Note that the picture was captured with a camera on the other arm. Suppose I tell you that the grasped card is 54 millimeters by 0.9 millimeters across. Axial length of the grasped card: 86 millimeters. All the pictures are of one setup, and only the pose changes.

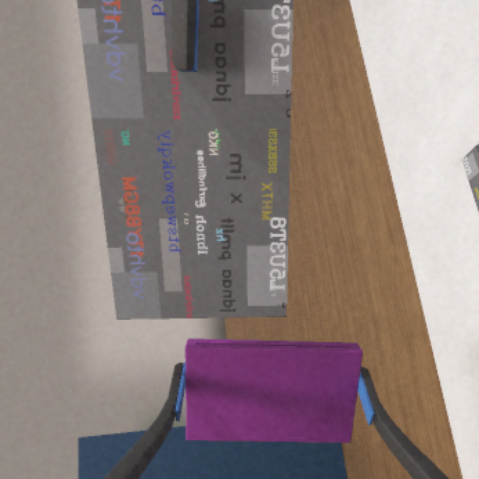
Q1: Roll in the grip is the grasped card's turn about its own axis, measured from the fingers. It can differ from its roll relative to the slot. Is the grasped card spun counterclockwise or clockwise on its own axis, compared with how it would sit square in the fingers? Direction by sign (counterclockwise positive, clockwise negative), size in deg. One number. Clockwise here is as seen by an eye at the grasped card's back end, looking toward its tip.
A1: 30
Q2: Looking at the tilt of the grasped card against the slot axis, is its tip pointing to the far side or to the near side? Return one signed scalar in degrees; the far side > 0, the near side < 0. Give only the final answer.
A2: 0
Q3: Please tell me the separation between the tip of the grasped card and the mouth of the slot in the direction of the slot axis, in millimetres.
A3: 12.3

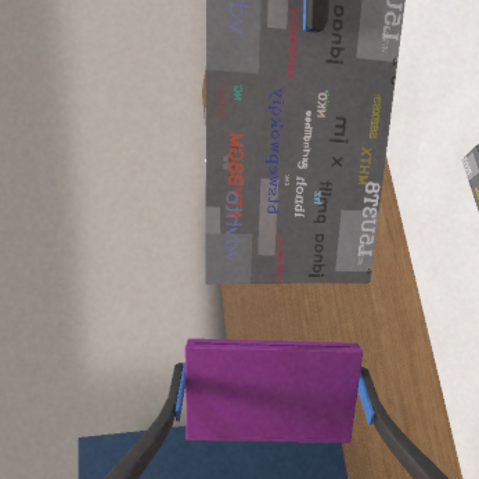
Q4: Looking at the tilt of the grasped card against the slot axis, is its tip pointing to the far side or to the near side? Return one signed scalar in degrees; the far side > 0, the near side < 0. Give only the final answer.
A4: -2
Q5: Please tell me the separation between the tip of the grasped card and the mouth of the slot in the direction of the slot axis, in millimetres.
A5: 24.0

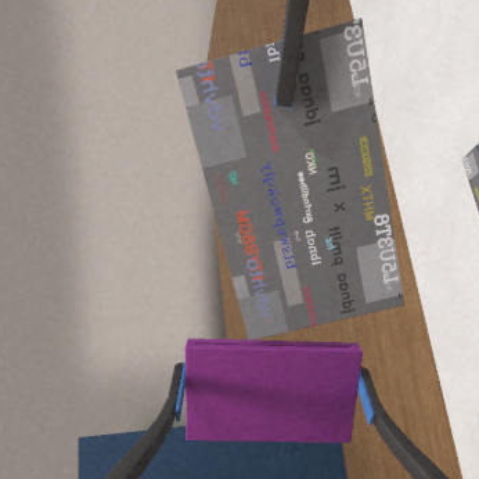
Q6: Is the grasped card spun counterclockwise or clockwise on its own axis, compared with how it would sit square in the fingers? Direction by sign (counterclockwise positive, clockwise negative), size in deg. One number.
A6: 0
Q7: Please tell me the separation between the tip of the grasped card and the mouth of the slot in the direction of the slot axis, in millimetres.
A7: 8.8

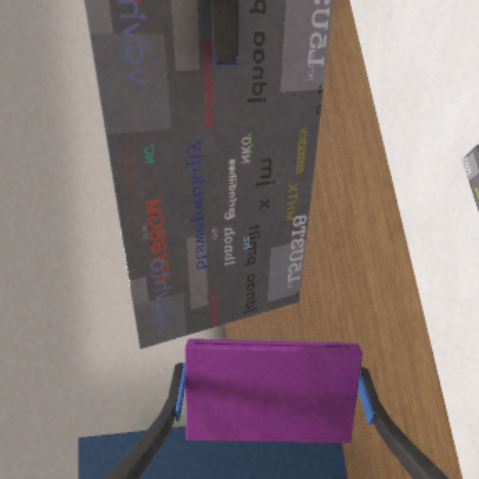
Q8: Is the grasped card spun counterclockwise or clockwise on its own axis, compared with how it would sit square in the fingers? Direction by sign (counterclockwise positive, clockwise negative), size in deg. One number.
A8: 28
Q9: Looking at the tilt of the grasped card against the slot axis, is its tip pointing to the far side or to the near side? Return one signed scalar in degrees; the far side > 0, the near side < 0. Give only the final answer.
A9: 16
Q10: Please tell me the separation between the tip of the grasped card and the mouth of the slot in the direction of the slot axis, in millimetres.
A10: 12.4

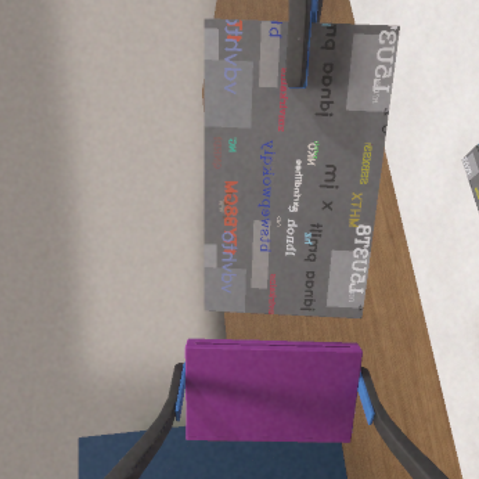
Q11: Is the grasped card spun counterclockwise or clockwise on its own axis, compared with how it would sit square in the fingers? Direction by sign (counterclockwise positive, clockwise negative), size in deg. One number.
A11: 23
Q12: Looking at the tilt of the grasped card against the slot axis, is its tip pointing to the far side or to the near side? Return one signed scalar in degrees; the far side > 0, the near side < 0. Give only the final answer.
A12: 0
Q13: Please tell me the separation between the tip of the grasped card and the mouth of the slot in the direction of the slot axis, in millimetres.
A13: 10.9

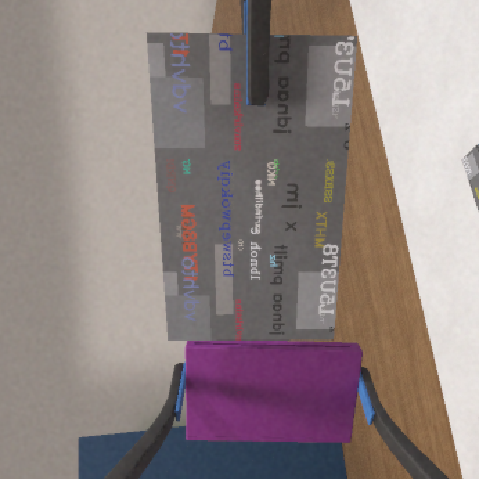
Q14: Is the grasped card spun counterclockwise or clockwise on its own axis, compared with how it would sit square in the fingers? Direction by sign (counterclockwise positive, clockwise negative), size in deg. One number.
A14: -11
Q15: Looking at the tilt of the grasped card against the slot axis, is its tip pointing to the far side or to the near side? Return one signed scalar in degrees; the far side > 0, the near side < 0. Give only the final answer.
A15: 1
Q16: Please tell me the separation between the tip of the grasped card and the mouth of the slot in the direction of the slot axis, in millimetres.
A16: 5.1

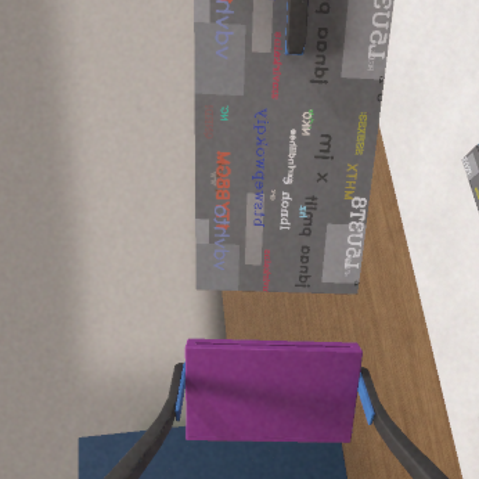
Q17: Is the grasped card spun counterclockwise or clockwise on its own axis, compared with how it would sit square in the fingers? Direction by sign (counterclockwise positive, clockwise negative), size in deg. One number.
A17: 0
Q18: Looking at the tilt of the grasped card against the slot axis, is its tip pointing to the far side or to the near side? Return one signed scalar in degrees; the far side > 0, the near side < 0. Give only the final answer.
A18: 0
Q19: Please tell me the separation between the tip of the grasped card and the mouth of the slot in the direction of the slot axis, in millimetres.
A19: 19.3

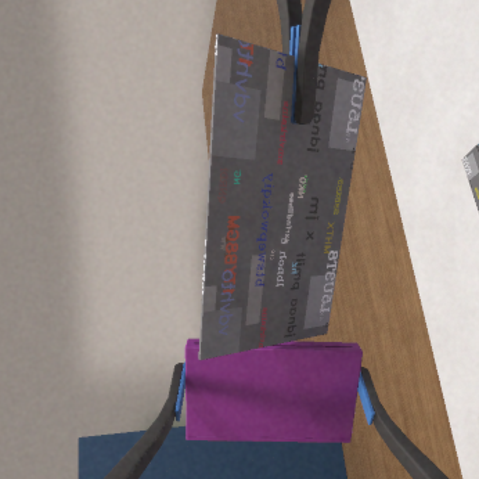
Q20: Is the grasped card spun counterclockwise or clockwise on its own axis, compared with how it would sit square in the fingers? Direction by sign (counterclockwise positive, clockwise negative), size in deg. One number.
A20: 0
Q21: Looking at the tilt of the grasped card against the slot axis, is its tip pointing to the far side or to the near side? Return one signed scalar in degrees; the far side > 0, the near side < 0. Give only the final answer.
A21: -1
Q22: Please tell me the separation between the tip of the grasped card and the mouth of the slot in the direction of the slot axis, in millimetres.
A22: 1.6
